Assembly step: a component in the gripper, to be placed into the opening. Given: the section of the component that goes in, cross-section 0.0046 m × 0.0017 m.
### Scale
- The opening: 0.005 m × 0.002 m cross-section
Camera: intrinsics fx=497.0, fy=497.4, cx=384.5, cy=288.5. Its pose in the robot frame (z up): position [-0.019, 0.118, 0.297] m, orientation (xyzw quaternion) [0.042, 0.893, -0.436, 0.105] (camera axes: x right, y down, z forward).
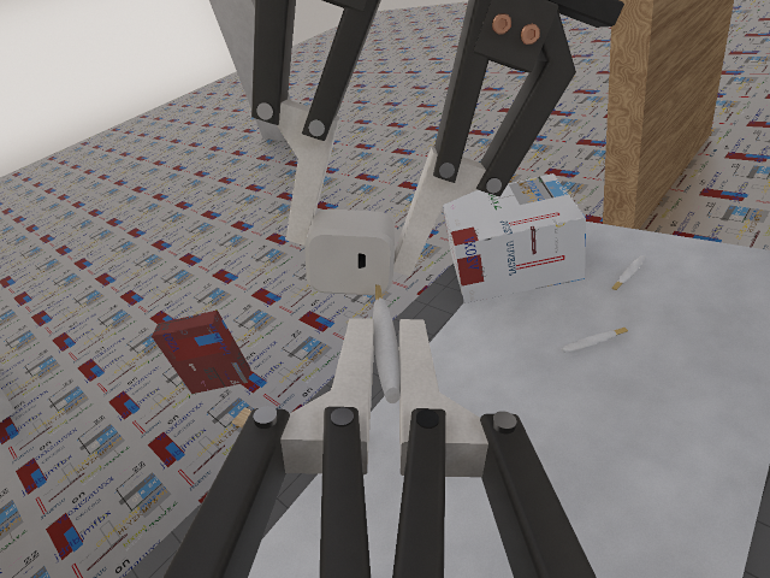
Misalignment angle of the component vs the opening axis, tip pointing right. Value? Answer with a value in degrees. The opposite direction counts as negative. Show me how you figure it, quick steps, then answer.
Tip at [377, 290]
50 mm back along its center line: [392, 389]
If it were straight, that would be at [372, 407]
The difference has a component of 18.0 px right
At about 4.4 px/mm, that's 18.0 / 4.4 = 4.1 mm
Its back end leans asin(4.1 / 50) = 5° that way, so its tip points left
Answer: -5
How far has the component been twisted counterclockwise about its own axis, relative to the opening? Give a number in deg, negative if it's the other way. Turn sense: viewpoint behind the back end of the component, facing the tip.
1
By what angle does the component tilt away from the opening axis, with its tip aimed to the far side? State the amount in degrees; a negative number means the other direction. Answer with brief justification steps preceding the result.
If it were straight, the component would be seen about 33° from end-on
It's seen about 27° from end-on
Its back end leans 33 - 27 = 6° to the near side, so its tip points to the far side
Answer: 6
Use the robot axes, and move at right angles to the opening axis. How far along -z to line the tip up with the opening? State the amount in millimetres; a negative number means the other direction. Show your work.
Move right ≈ -5.7 mm, along [-0.95, 0.01, -0.30]
Move to the far side ≈ -9.3 mm, along [0.30, 0.10, -0.95]
z: -5.7 × -0.3 + -9.3 × -0.95 = 10.5 mm
Answer: -10.5
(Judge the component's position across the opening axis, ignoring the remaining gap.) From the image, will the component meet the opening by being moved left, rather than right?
Yes
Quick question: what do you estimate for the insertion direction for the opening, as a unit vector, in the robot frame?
[0.02, -1.00, -0.10]
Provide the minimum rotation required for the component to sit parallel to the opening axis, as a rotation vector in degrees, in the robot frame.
[-5, 1, -6]
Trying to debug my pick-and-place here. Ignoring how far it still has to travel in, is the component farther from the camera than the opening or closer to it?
Farther
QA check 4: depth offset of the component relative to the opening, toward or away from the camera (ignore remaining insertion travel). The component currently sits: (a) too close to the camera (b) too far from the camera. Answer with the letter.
b
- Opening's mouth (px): [361, 260]
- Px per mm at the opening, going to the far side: 2.8
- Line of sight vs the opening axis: 29 deg
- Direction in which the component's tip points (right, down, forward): [-0.08, -0.44, 0.89]
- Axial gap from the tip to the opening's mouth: 1.6 mm
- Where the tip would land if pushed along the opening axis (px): [378, 287]
